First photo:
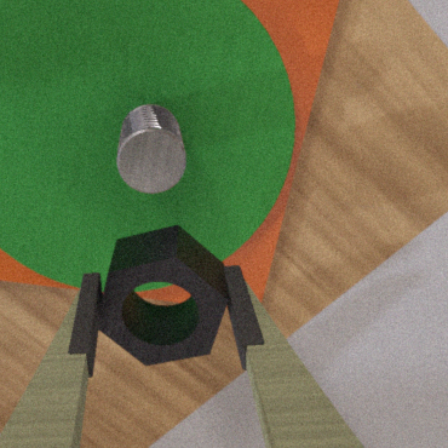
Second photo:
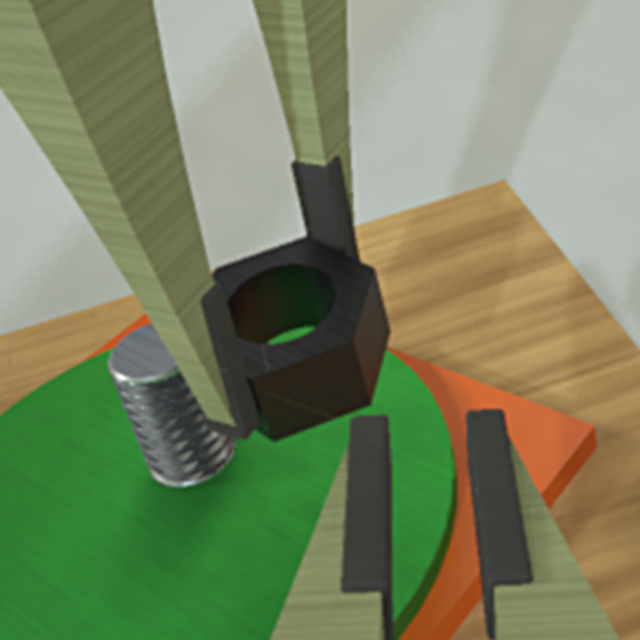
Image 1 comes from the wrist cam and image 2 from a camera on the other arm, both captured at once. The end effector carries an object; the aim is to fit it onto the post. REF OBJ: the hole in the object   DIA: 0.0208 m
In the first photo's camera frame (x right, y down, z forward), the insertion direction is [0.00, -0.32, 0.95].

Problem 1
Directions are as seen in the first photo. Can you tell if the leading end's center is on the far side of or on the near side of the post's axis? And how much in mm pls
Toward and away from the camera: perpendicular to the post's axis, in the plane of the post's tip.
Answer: 35.5 mm to the far side
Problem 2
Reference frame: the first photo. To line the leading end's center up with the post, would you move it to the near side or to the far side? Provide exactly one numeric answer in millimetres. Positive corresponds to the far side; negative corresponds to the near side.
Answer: -35.5
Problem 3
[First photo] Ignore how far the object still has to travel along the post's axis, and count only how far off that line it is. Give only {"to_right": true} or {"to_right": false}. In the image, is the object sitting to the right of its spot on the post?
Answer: {"to_right": true}
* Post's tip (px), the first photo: (151, 162)
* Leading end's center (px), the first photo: (163, 276)
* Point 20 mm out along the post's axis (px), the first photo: (152, 190)
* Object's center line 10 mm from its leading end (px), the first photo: (161, 298)
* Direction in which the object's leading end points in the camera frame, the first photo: [0.09, -0.37, 0.92]
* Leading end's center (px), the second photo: (301, 366)
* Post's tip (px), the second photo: (154, 348)
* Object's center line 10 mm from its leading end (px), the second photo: (289, 329)
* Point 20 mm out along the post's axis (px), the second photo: (125, 270)
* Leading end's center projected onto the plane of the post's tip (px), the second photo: (303, 374)
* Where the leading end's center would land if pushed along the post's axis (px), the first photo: (163, 273)
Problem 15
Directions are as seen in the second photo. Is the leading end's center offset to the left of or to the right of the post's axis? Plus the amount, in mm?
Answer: 26.0 mm right
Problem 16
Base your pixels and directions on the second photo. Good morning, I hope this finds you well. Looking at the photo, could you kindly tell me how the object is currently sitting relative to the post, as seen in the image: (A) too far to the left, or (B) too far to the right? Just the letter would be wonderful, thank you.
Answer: B
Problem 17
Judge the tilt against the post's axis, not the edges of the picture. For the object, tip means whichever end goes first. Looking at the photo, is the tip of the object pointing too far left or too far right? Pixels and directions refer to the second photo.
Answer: It's pointing too far right.
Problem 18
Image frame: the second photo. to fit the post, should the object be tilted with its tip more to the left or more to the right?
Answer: left
